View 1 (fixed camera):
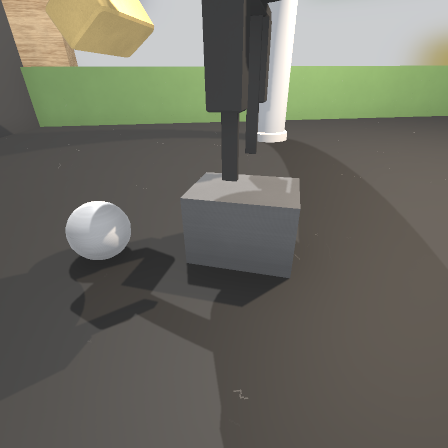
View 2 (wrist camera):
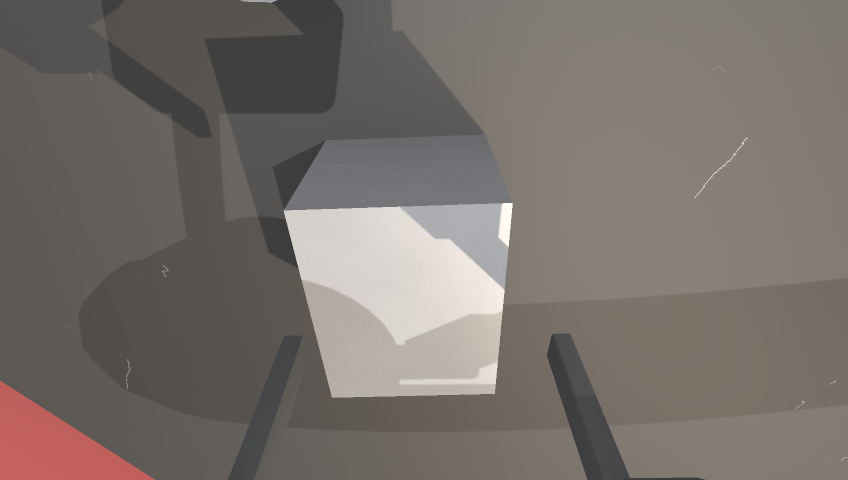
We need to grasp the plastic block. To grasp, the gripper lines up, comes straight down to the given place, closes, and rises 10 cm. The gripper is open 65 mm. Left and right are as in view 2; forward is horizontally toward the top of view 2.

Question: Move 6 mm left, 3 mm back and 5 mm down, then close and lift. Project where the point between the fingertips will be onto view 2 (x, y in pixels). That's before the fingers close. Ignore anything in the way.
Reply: (406, 339)

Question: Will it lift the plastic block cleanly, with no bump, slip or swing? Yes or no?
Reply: No
